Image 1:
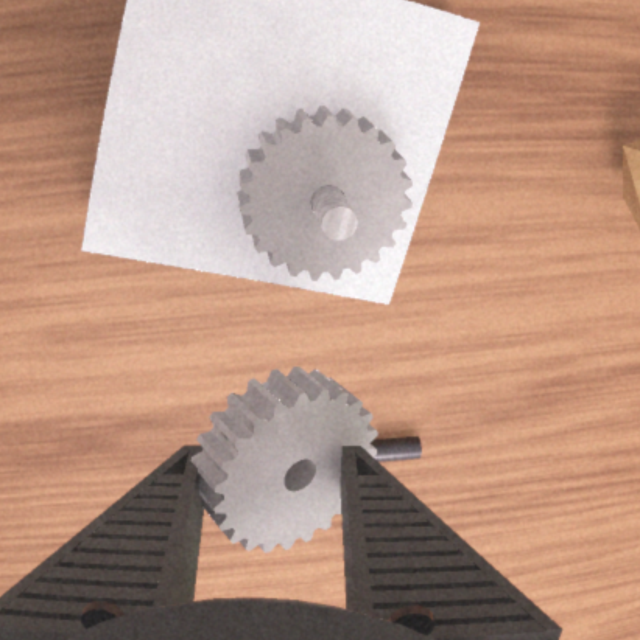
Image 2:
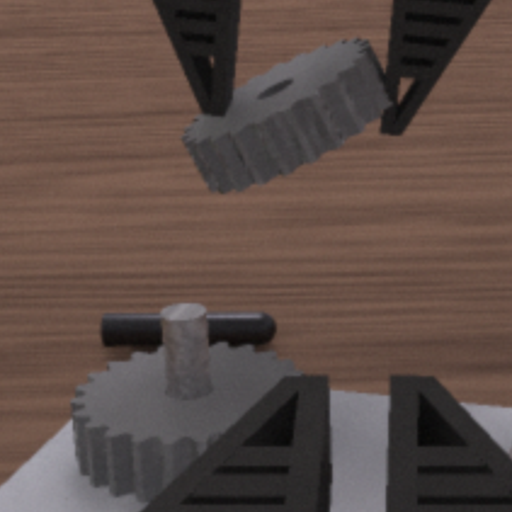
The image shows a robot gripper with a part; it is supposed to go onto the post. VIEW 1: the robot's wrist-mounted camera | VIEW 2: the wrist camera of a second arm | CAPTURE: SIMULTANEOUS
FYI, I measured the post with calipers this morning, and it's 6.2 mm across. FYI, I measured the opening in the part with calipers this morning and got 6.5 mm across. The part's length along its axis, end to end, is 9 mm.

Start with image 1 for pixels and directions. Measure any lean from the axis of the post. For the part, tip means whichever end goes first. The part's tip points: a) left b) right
a
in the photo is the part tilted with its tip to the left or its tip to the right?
left
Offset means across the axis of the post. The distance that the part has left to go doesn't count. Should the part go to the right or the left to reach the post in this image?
The right
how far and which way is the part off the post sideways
22.3 mm left
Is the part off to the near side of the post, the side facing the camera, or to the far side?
far
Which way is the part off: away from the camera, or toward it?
away
